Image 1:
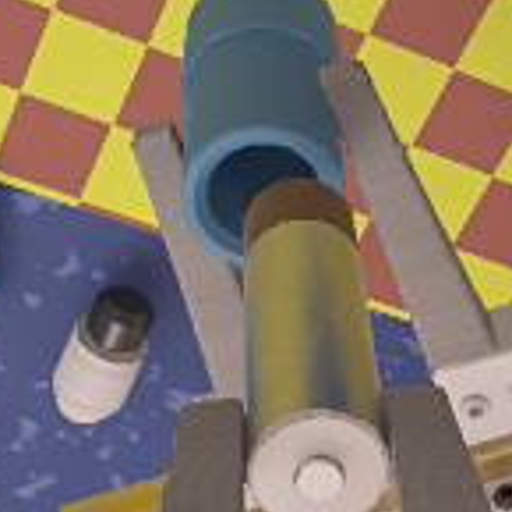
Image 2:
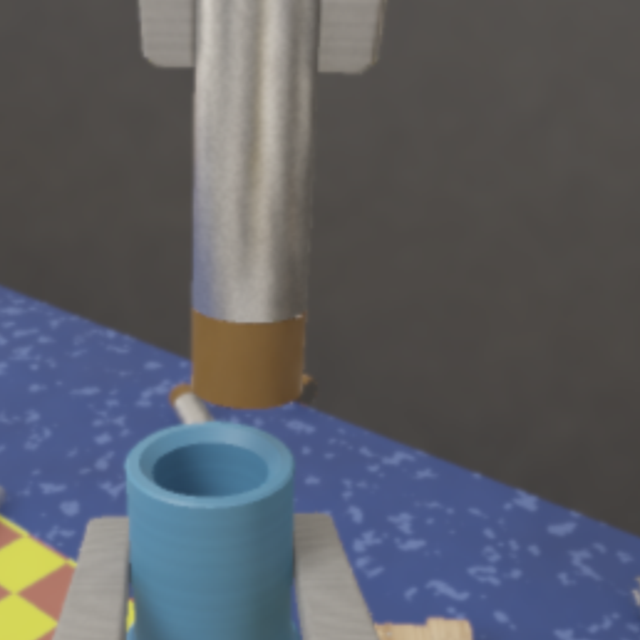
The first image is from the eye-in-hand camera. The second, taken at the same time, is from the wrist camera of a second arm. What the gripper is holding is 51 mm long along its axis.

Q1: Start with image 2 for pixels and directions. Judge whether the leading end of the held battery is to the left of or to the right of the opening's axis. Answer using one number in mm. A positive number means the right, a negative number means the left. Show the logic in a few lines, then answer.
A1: Tip at (246, 390), opening at (210, 459)
Gap along the axis ≈ 9.9 mm
Pushed straight in, it lands at (246, 457)
Its miss has a component of 36.5 px to the right
Scale that way ≈ 7.51 px/mm
Offset = 36.5 / 7.51 = 4.9 mm
Answer: 4.9

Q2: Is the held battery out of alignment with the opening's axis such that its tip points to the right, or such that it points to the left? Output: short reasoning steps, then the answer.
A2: Tip at (246, 390)
30 mm back along its center line: (254, 157)
If it were straight, that would be at (246, 160)
The difference has a component of 7.8 px to the right
At about 8.43 px/mm, that's 7.8 / 8.43 = 0.9 mm
Its rear end leans asin(0.9 / 30) = 2° that way, so its tip points to the left
Answer: Left

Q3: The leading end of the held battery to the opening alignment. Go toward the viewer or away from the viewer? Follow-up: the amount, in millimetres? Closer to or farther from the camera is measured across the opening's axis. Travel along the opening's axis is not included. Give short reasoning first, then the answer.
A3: Image 2: tip at (246, 390), opening at (210, 459)
Image 1: tip at (299, 226), opening at (263, 200)
Let g be the gap along the axis, d the offset away from image 2's camera, and s the offset to the right in image 2
s ≈ 4.9 mm
In image 2 it looks 8.9 mm out along the axis: 0.87 g + 0.49 d - 0.01 s = 8.9
In image 1 it looks 3.5 mm out along the axis: 0.52 g - 0.82 d - 0.25 s = 3.5
Solving: g = 10.0 mm, d = 0.6 mm
Answer: Toward, 0.6 mm

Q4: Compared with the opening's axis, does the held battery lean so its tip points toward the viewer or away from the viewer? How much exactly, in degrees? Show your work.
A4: If it were straight, the held battery would be seen about 64° from end-on
It's seen about 68° from end-on
Its rear end leans 68 - 64 = 4° away from the viewer, so its tip points toward the viewer
Answer: Toward, 4°

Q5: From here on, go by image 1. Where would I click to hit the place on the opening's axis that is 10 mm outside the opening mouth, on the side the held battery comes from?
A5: (264, 240)

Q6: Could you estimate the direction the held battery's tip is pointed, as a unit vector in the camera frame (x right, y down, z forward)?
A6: [-0.07, -0.42, 0.90]

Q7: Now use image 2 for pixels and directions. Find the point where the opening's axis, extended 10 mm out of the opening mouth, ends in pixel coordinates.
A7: (209, 391)

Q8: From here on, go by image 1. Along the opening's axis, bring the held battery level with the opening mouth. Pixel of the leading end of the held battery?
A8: (296, 187)

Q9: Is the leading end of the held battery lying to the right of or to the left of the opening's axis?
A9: Right
